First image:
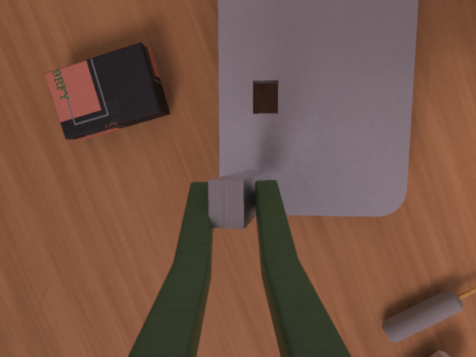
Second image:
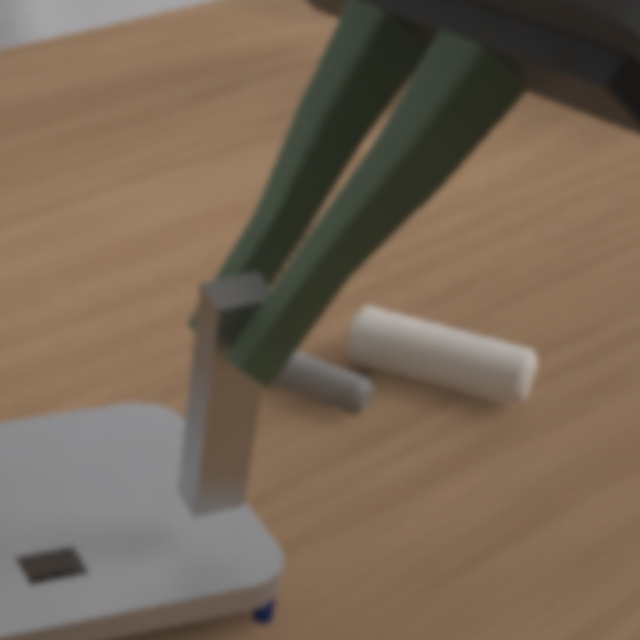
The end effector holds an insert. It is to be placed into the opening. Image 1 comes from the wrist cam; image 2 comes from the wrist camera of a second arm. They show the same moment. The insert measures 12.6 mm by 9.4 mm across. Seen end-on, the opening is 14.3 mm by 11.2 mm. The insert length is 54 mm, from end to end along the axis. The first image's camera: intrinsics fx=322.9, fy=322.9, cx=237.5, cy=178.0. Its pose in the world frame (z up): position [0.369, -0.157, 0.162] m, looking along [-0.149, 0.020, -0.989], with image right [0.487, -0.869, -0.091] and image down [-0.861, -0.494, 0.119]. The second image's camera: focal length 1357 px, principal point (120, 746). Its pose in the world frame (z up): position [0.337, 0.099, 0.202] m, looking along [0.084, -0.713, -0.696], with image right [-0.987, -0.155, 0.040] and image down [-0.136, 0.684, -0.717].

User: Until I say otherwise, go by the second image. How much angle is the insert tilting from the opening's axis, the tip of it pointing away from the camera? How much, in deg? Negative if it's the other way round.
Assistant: 8
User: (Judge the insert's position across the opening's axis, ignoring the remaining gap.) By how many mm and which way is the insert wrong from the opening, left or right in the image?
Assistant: 35.3 mm right
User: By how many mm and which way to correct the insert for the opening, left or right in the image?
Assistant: 35.3 mm left
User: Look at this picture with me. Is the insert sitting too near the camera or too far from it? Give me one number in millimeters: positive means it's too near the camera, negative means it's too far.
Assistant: -12.5 mm
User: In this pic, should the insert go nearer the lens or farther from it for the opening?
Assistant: Nearer
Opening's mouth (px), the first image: (265, 97)
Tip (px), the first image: (259, 184)
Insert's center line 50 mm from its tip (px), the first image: (230, 202)
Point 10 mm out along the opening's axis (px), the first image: (265, 93)
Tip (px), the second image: (210, 498)
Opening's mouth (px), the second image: (51, 565)
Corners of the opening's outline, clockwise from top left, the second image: (14, 557), (73, 546), (89, 573), (29, 585)
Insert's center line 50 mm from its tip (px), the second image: (236, 309)
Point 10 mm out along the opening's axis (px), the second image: (52, 529)
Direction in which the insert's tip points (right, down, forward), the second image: [-0.05, 0.61, 0.79]
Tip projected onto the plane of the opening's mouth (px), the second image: (206, 541)
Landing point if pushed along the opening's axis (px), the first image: (260, 180)
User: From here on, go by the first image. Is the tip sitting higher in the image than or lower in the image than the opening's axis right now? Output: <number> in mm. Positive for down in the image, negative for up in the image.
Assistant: 37.4
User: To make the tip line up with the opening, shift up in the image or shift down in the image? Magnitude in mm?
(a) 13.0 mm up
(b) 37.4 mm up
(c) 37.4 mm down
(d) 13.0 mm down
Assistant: b
